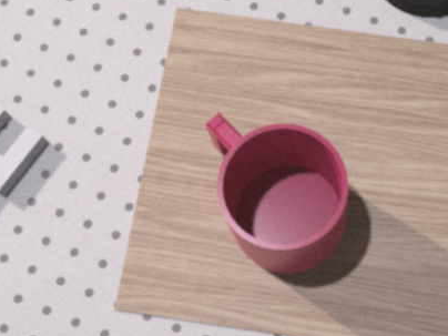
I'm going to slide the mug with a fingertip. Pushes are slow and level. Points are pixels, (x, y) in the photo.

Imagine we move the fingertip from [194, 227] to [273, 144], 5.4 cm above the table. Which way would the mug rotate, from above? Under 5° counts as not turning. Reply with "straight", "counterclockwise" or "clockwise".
clockwise
